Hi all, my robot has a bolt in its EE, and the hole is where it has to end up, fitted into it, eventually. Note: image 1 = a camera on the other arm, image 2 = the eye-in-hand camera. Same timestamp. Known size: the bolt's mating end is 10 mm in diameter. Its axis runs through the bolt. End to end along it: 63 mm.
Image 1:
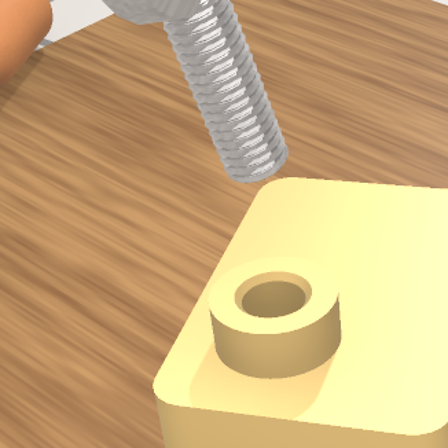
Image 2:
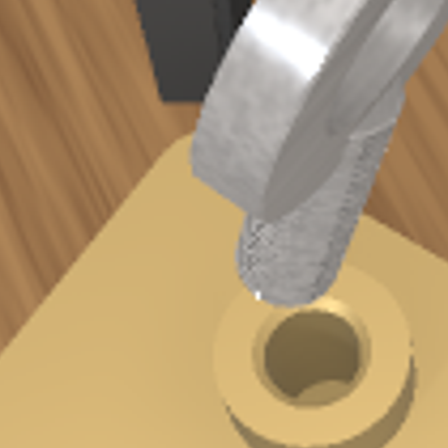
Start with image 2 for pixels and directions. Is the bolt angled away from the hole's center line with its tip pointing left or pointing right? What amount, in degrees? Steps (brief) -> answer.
Tip at (286, 261)
30 mm back along its center line: (336, 107)
If it were straight, that would be at (245, 112)
The difference has a component of 89.1 px right
At about 12.51 px/mm, that's 89.1 / 12.51 = 7.1 mm
Its top leans asin(7.1 / 30) = 14° that way, so its tip points left
Final answer: 14° left

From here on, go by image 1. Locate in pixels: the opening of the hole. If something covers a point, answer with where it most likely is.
(273, 294)

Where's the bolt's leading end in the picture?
(257, 163)

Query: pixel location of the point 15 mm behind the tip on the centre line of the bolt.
(223, 78)

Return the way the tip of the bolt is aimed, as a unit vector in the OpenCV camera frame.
[0.31, 0.62, 0.73]

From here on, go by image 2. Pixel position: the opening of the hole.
(311, 351)

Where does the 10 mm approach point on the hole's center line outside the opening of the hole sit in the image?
(301, 316)

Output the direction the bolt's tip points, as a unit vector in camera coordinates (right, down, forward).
[-0.17, 0.51, 0.84]

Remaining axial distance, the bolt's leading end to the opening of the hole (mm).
23.8 mm

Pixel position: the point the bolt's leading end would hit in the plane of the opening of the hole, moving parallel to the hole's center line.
(311, 351)

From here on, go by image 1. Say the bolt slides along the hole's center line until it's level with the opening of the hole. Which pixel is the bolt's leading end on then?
(273, 294)

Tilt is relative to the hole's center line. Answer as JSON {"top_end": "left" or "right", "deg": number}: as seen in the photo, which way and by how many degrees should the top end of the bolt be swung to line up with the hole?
{"top_end": "right", "deg": 13}

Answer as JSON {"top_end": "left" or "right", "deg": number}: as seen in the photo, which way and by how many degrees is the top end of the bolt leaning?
{"top_end": "left", "deg": 13}
